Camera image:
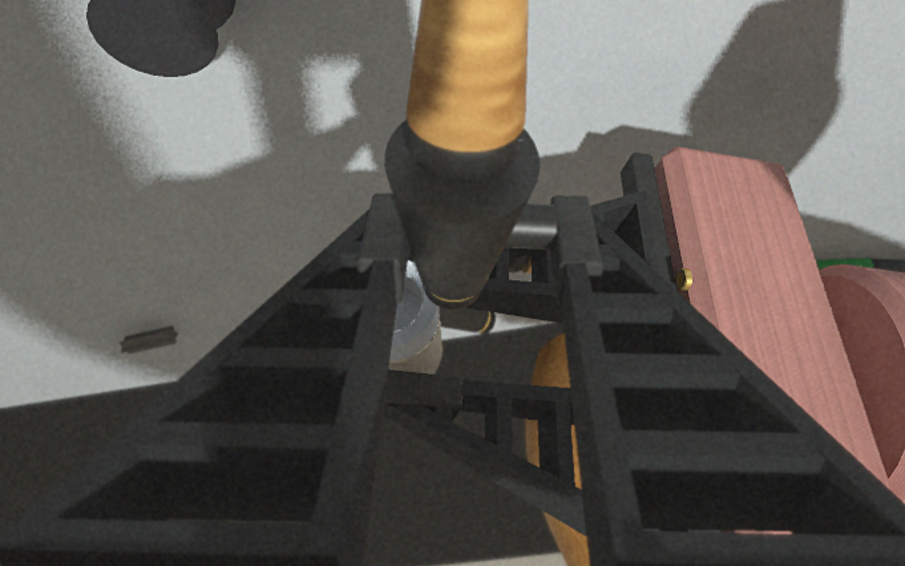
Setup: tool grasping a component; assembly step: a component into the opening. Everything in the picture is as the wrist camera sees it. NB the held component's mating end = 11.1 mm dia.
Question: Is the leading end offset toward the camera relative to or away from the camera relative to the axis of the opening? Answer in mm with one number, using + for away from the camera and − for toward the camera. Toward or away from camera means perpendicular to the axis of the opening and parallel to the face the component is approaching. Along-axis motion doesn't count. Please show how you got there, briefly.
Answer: Leading end at (452, 283), opening at (389, 300)
Gap along the axis ≈ 7.6 mm
Pushed straight in, it lands at (453, 303)
Its miss has a component of 11.6 px toward the camera
Scale that way ≈ 4.66 px/mm
Offset = 11.6 / 4.66 = 2.5 mm
=> -2.5
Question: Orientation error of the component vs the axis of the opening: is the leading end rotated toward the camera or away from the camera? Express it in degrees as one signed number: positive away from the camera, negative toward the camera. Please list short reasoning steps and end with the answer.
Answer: If it were straight, the component would be seen about 29° from end-on
It's seen about 29° from end-on
Its back end leans 29 - 29 = 0°
=> 0
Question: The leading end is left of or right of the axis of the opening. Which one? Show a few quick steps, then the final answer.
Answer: Leading end at (452, 283), opening at (389, 300)
Gap along the axis ≈ 7.6 mm
Pushed straight in, it lands at (453, 303)
Its miss has a component of 63.8 px right
Scale that way ≈ 5.2 px/mm
Offset = 63.8 / 5.2 = 12.3 mm
=> right
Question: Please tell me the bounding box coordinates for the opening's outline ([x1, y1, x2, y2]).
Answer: [356, 272, 421, 330]
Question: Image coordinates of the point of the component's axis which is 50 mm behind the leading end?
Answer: (467, 94)
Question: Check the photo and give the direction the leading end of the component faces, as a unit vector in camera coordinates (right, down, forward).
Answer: [-0.06, 0.62, 0.78]
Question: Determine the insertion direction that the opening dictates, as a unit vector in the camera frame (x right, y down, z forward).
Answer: [0.01, 0.62, 0.78]
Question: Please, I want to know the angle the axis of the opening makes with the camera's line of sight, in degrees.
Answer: 28°
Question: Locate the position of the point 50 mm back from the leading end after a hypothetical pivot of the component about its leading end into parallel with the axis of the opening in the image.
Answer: (443, 93)
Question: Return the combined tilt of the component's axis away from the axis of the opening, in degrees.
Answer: 4°
